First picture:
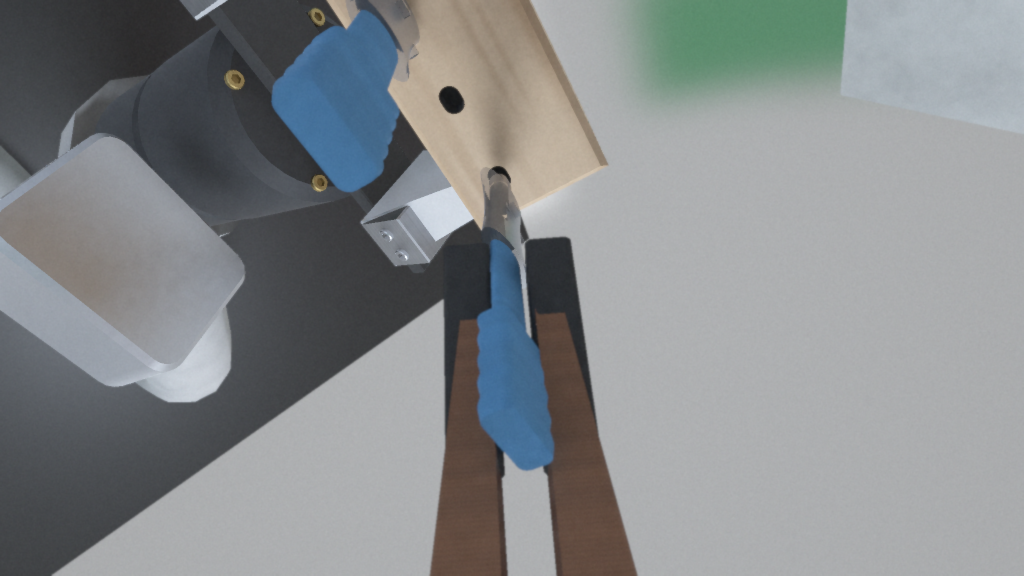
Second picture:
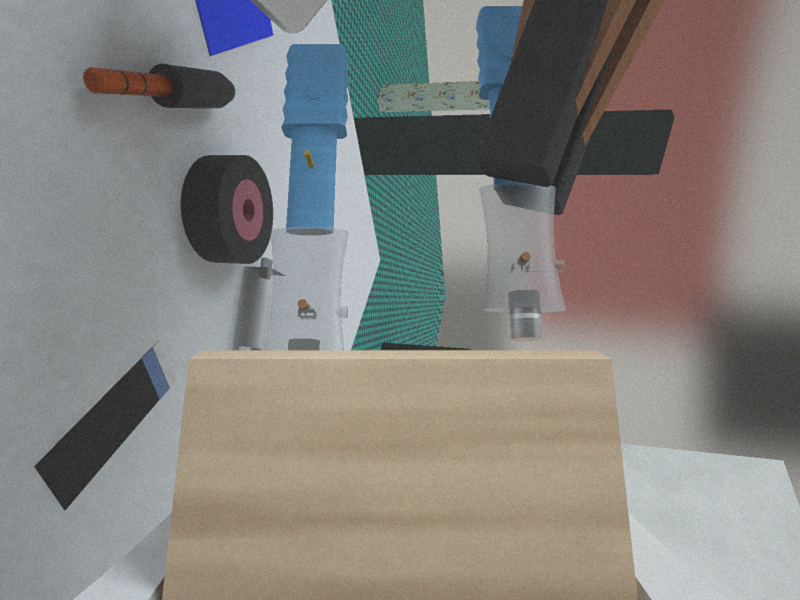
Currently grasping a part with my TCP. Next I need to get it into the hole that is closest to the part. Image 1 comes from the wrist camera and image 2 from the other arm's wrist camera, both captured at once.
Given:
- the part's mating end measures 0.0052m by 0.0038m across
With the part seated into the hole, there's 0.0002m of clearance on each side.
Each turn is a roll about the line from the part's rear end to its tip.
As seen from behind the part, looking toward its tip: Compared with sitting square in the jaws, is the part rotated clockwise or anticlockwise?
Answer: Anticlockwise

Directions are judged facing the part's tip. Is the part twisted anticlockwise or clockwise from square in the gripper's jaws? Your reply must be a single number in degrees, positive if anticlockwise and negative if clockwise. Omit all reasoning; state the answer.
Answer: -25.1

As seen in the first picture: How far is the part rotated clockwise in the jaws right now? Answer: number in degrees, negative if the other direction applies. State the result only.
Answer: -25.1

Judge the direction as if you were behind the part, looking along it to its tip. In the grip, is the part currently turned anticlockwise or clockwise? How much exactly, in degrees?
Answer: 25.1° anticlockwise
